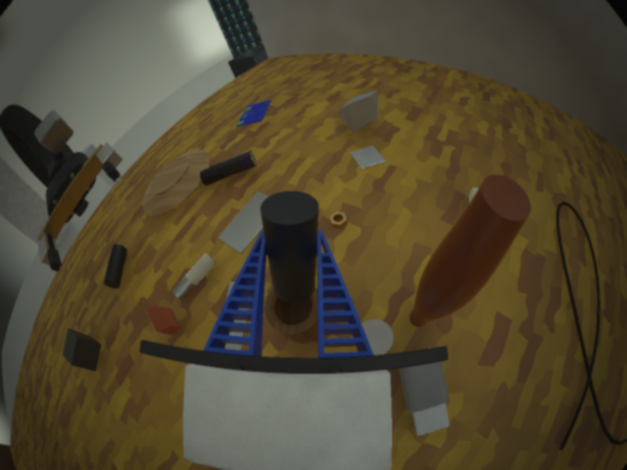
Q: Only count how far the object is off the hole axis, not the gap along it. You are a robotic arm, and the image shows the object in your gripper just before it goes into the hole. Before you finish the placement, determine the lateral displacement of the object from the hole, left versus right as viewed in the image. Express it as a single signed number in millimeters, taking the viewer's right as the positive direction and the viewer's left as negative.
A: +6.3 mm
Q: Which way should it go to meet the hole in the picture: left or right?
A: Left
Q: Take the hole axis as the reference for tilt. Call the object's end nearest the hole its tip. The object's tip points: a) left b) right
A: a
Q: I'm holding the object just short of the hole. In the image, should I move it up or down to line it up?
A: down
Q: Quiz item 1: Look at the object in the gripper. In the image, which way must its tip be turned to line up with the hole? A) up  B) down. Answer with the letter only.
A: A
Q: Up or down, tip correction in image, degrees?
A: Up 16°
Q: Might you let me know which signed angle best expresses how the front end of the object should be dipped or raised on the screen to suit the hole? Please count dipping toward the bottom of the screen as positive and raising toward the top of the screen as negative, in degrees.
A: -16°
